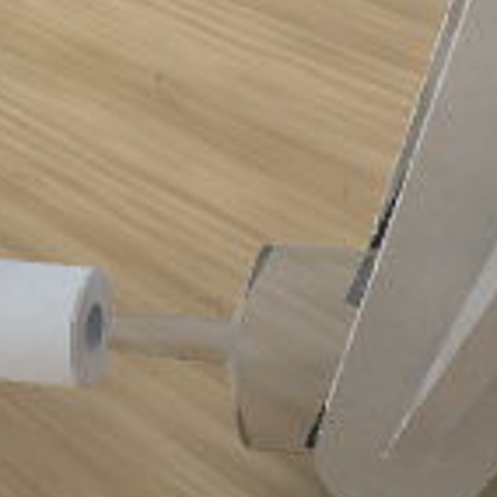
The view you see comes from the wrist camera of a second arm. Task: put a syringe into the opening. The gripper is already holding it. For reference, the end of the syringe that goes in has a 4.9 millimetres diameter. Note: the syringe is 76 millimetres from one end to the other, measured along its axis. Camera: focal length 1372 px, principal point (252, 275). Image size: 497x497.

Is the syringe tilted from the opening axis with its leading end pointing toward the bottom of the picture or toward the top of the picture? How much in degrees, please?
0°
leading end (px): (112, 330)
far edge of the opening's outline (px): (102, 329)
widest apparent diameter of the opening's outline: 53 px
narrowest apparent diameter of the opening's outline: 17 px
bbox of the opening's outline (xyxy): [85, 302, 103, 355]
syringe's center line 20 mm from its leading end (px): (304, 350)
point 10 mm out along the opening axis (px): (188, 338)
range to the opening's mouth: 14.1 cm
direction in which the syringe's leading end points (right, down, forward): [-0.97, -0.09, 0.21]
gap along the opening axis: 2.0 mm
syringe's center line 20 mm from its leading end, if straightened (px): (304, 350)
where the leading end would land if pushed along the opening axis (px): (94, 328)
